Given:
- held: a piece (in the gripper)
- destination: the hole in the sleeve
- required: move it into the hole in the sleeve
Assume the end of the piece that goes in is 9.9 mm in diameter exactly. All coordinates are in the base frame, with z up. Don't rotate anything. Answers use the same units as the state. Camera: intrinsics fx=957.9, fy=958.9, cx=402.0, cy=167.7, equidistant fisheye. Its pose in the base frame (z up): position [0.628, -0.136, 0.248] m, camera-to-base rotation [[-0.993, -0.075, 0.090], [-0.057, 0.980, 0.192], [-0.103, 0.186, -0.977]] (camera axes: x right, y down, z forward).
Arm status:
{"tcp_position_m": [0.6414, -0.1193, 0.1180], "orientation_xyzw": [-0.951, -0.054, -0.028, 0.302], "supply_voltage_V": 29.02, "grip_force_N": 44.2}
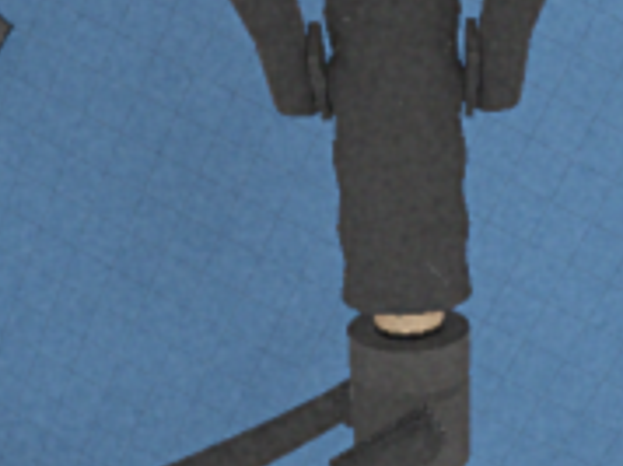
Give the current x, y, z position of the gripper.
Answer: [0.6414, -0.1193, 0.1180]
